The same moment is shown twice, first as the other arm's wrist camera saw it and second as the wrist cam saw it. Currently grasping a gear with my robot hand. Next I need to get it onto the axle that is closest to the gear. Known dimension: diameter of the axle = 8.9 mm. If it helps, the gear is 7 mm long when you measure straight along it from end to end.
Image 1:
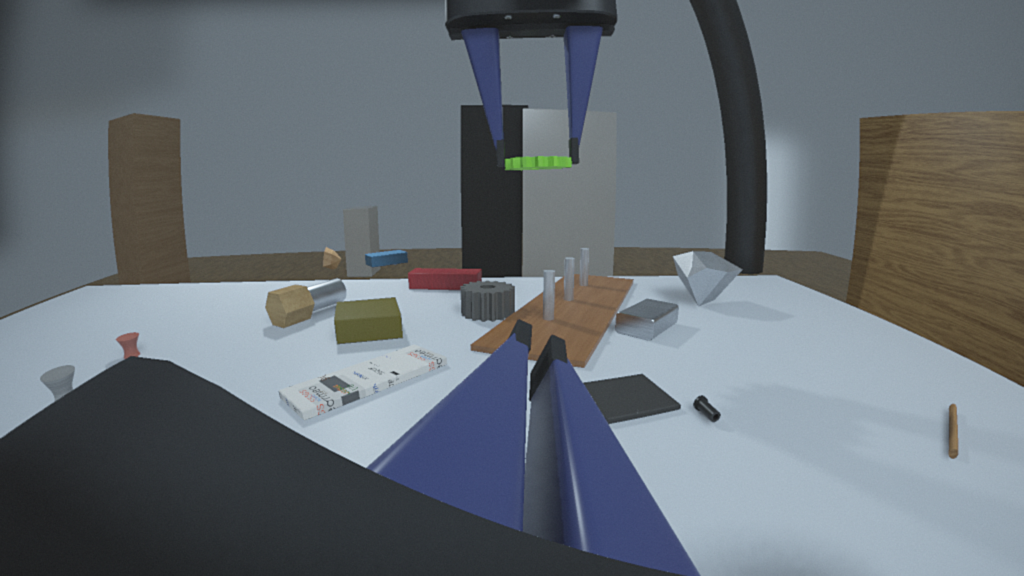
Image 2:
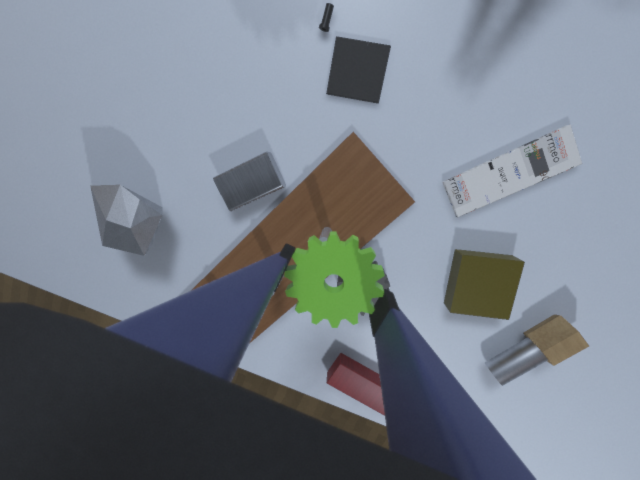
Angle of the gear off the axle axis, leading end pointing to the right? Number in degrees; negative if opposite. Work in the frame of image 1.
2
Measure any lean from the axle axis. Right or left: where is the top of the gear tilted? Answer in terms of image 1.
left
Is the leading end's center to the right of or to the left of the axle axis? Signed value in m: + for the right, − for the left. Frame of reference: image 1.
-0.009
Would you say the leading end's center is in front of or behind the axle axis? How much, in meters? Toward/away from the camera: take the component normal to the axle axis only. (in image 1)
in front, 0.007 m
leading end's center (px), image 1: (538, 168)
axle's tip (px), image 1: (549, 271)
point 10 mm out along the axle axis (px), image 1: (549, 258)
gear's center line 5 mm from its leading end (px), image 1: (537, 161)
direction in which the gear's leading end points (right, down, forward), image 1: [0.04, 0.98, 0.21]
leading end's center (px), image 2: (334, 278)
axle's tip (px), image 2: (323, 242)
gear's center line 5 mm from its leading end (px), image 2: (334, 282)
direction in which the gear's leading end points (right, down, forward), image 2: [0.06, -0.28, 0.96]
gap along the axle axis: 0.077 m
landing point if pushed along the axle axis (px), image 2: (338, 240)
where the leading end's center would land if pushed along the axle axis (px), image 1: (537, 272)
